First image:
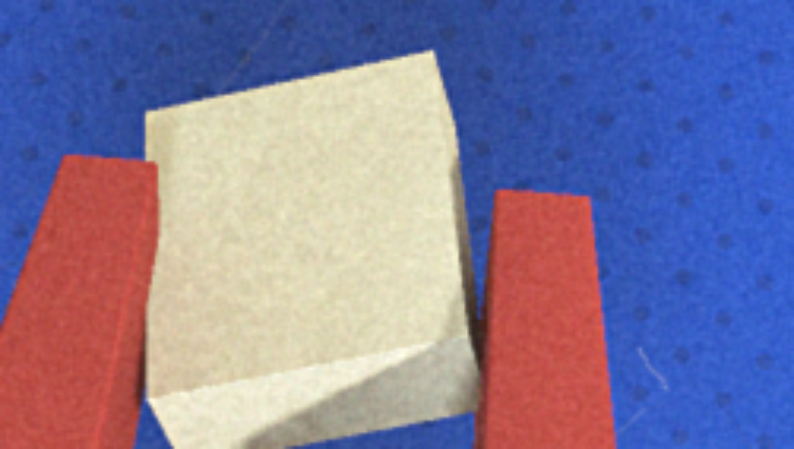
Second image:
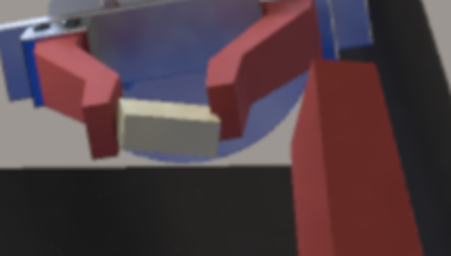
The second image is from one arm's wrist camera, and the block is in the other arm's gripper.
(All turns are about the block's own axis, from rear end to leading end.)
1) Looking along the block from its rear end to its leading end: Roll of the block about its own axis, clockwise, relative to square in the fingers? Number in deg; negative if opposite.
-15.1
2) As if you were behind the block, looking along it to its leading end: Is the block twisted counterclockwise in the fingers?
yes
